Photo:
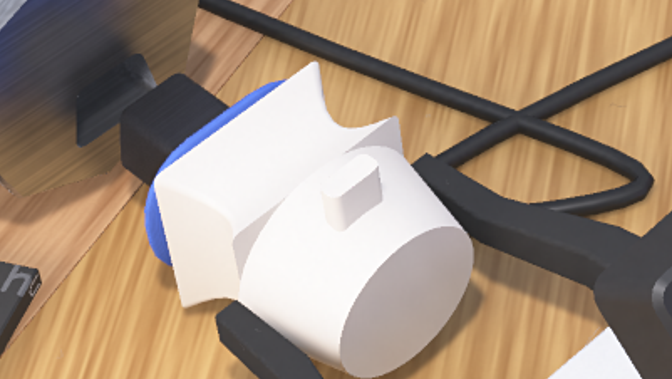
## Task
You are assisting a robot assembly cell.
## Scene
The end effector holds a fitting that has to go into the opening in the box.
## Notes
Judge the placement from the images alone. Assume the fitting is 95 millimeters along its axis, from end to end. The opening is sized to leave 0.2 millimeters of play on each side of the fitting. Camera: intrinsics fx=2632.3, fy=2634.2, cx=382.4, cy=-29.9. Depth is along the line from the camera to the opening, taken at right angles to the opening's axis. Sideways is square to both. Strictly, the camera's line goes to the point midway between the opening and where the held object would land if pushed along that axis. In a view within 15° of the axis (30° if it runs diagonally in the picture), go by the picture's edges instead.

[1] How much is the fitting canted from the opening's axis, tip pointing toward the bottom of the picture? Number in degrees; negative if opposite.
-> 0

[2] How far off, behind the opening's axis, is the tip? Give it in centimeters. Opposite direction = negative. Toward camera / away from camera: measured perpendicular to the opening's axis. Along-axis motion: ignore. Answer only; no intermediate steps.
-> 0.43

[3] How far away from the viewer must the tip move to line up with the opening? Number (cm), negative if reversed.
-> -0.43

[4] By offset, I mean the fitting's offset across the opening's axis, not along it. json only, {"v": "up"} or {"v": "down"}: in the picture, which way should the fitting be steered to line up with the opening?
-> {"v": "down"}
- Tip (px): [154, 114]
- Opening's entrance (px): [113, 97]
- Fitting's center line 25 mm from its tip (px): [217, 161]
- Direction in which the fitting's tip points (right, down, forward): [-0.68, -0.44, 0.58]
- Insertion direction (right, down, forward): [-0.68, -0.44, 0.58]
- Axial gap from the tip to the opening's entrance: 1.09 cm
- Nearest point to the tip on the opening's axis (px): [140, 117]
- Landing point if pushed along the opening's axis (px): [128, 95]
